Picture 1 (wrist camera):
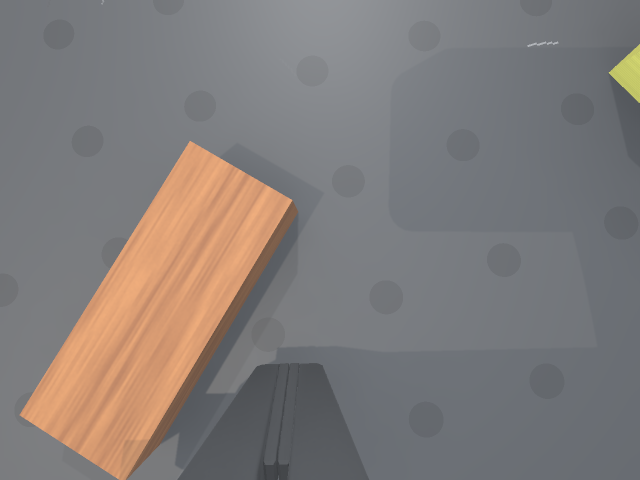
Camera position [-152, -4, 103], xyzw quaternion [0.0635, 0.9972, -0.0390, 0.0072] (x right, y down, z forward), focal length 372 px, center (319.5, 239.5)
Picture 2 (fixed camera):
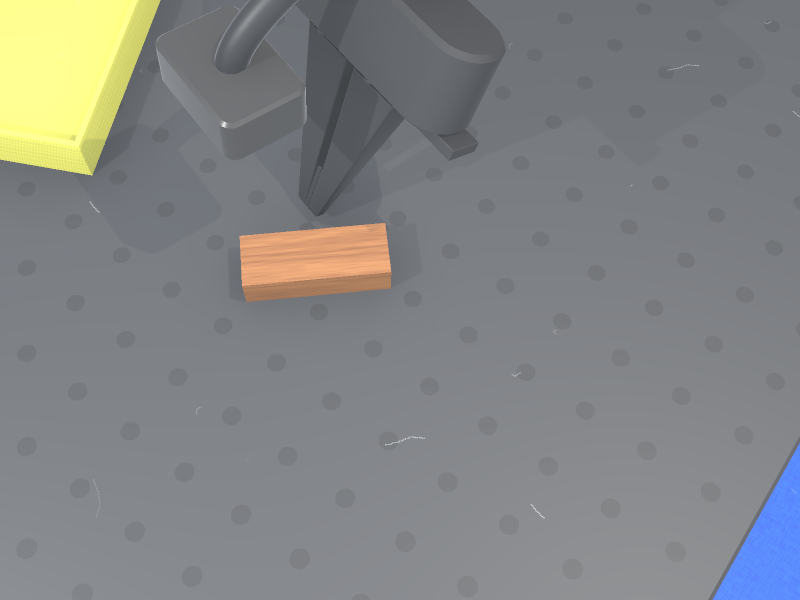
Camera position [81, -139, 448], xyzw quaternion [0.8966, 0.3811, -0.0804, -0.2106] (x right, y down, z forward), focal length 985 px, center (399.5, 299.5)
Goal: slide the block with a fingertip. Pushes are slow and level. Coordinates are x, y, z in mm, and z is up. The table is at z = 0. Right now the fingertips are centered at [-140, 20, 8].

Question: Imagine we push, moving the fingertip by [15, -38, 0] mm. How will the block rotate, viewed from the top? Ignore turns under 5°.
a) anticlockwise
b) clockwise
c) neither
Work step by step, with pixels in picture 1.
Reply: The push goes from [290, 370] to [215, 229].
In picture 1, it goes mostly up.
The center of mass is at [173, 302].
The push's line passes right of the center of mass.
Pushing up, right of the center of mass, turns it counterclockwise.
Answer: a
